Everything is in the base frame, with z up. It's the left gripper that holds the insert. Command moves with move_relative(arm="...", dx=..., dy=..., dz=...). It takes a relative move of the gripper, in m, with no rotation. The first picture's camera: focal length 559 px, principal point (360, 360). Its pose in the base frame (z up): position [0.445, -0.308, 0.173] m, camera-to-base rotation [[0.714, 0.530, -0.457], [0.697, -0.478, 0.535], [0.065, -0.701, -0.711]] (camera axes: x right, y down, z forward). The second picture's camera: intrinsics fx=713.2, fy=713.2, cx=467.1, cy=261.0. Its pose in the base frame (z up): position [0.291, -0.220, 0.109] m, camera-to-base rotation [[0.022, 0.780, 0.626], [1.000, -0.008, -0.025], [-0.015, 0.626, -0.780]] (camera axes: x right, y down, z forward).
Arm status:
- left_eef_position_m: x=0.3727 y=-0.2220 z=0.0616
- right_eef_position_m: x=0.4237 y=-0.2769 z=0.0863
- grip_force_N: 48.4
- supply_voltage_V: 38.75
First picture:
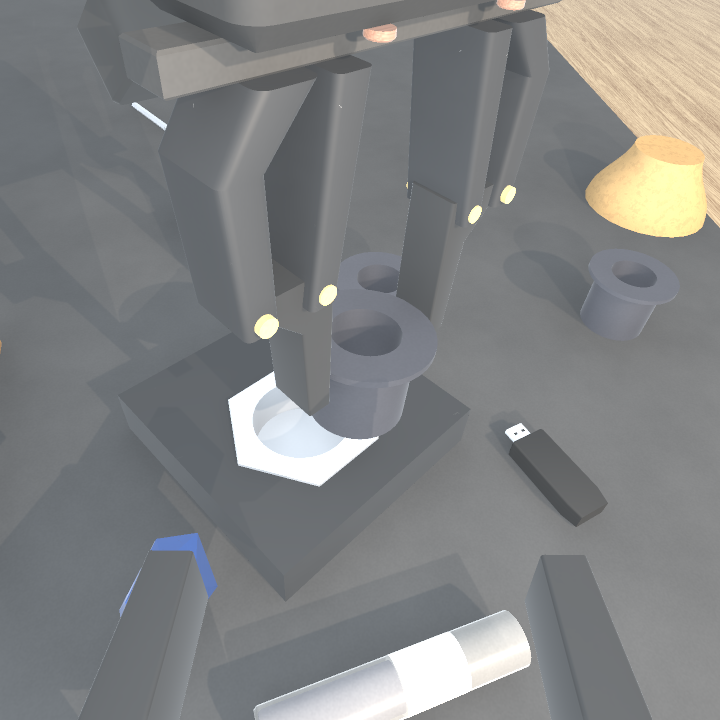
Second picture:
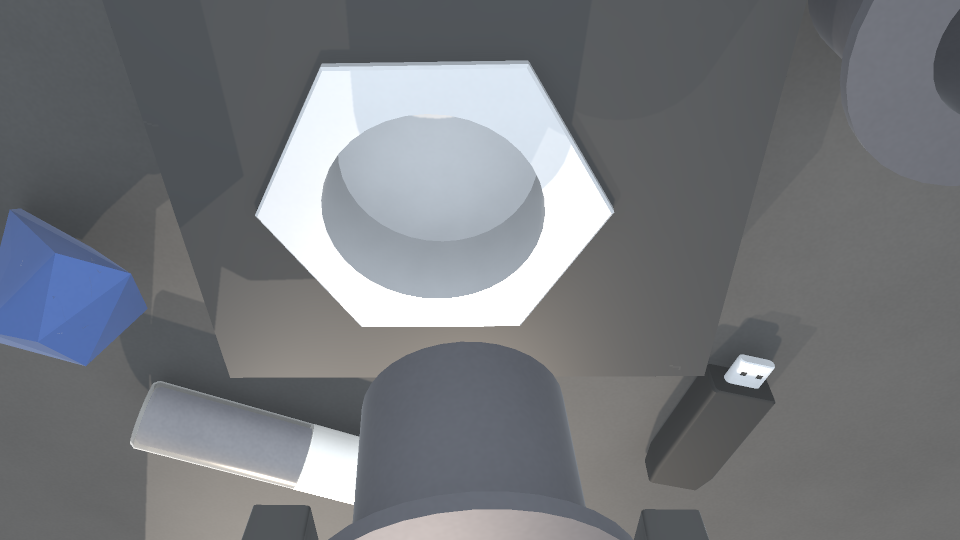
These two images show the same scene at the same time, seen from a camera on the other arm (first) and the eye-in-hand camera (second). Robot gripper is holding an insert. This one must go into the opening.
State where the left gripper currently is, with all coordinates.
x=0.3727 y=-0.2220 z=0.0616
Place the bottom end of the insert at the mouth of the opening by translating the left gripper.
move_relative(arm="left", dx=-0.0198, dy=-0.0045, dz=-0.0217)
